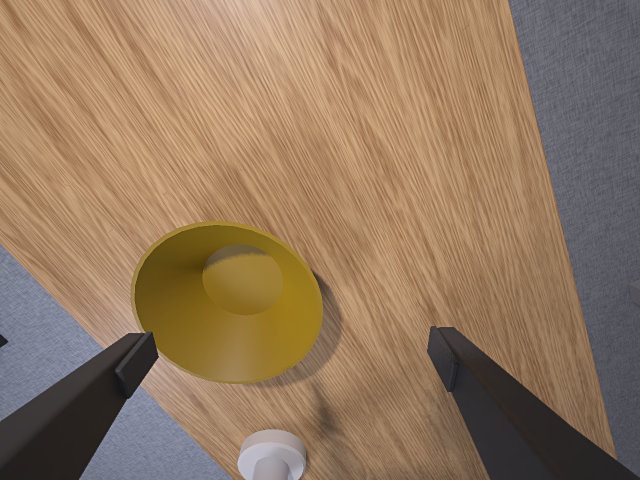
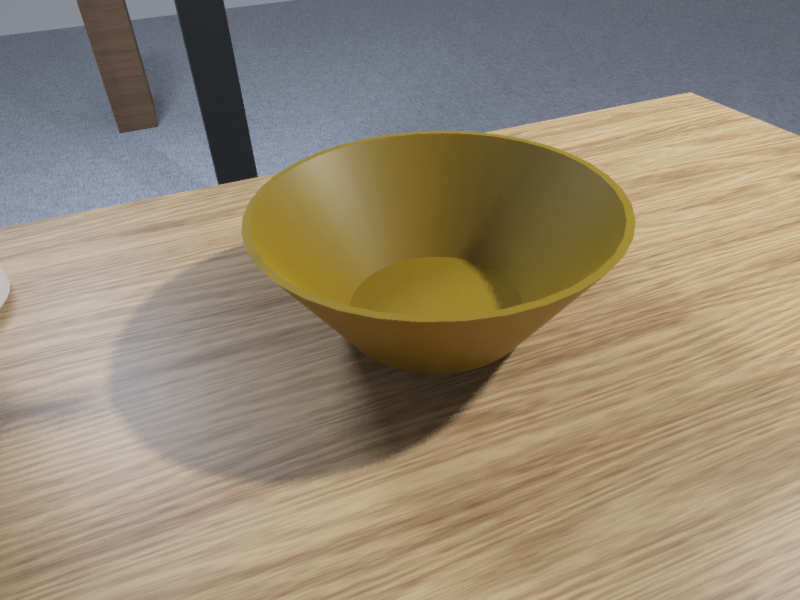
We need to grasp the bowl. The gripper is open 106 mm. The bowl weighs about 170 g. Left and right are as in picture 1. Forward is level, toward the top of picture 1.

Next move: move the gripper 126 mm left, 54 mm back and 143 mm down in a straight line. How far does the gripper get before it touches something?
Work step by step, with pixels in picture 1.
Path of the gripper's tip: (292, 341) to (168, 284)
Height above the table: 180 mm to 37 mm
Nothing is in the way.
Answer: All the way
